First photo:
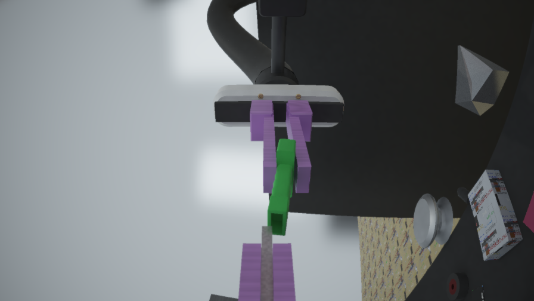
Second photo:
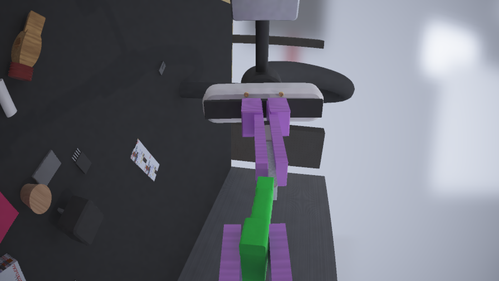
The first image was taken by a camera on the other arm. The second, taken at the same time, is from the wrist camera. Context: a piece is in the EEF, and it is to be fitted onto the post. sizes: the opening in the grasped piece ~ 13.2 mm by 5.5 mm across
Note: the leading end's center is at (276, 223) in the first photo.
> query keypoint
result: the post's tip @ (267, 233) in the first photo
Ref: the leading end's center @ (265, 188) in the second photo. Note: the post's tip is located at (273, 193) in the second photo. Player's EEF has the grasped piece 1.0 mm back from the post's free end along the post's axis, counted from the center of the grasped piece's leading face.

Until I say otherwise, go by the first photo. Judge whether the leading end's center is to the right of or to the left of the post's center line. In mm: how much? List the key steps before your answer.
Leading end at (276, 223), post at (267, 233)
Gap along the axis ≈ 1.0 mm
Pushed straight on, it lands at (276, 225)
Its miss has a component of 9.8 px to the right
Scale that way ≈ 2.1 px/mm
Offset = 9.8 / 2.1 = 4.7 mm
So: Right, 4.7 mm
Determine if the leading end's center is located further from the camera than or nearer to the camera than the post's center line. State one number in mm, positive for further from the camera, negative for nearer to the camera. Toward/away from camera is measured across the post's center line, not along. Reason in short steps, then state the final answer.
The first photo: leading end at (276, 223), post at (267, 233)
The second photo: leading end at (265, 188), post at (273, 193)
Let g be the gap along the axis, d the offset away from the first photo's camera, and s the offset to the right in the first photo
s ≈ 4.7 mm
In the first photo it looks 4.6 mm out along the axis: 0.72 g - 0.69 d + 0.02 s = 4.6
In the second photo it looks -3.8 mm out along the axis: 0.67 g + 0.74 d - 0.1 s = -3.8
Solving: g = 1.0 mm, d = -5.4 mm
So: -5.4
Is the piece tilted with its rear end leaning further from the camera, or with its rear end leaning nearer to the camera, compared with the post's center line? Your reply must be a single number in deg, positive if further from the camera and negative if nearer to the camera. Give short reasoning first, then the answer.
Leading end at (276, 223)
50 mm back along its center line: (286, 166)
If it were straight, that would be at (274, 166)
The difference has a component of 0.7 px nearer to the camera
At about 1.37 px/mm, that's 0.7 / 1.37 = 0.5 mm
Its rear end leans asin(0.5 / 50) = 1° that way, so its leading end points further from the camera
So: -1
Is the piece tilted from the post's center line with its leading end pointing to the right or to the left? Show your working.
Leading end at (276, 223)
50 mm back along its center line: (286, 166)
If it were straight, that would be at (274, 166)
The difference has a component of 11.6 px to the right
At about 1.62 px/mm, that's 11.6 / 1.62 = 7.2 mm
Its rear end leans asin(7.2 / 50) = 8° that way, so its leading end points to the left
So: Left
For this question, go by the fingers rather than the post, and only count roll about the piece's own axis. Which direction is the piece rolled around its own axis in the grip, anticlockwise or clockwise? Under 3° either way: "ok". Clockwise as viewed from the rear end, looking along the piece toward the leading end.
ok
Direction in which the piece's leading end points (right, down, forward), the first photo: [-0.14, 0.50, -0.86]
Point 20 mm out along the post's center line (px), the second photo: (275, 218)
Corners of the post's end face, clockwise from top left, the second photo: (271, 187), (275, 187), (275, 200), (271, 200)
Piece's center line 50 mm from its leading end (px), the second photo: (254, 260)
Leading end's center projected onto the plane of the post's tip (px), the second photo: (265, 186)
